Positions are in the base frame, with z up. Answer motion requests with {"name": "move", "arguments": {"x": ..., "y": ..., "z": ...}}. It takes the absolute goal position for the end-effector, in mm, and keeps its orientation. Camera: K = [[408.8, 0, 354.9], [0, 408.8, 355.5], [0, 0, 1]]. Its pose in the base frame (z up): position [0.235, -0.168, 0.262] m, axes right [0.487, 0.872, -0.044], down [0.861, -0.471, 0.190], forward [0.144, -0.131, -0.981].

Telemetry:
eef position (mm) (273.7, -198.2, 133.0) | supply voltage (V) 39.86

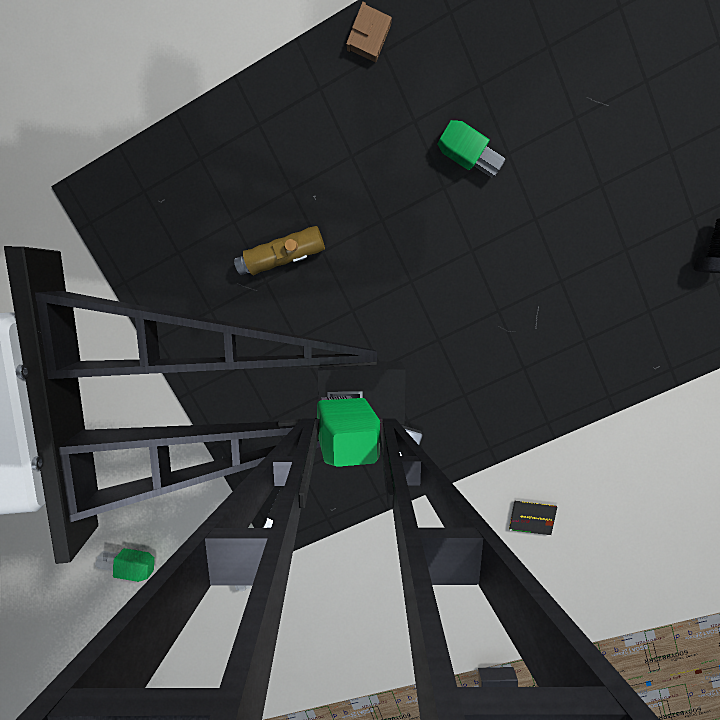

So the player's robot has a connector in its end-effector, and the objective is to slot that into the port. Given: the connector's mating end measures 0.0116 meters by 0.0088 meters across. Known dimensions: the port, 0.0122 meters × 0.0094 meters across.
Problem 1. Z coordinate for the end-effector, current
133.0
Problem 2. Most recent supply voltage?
39.86 V
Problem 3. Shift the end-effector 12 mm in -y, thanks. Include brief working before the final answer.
Now at (273.7, -198.2, 133.0)
Move by (0.0, -12.0, 0.0)
x: 273.7 + 0.0 = 273.7
y: -198.2 - 12.0 = -210.2
z: 133.0 + 0.0 = 133.0
Final answer: {"name": "move", "arguments": {"x": 273.7, "y": -210.2, "z": 133.0}}
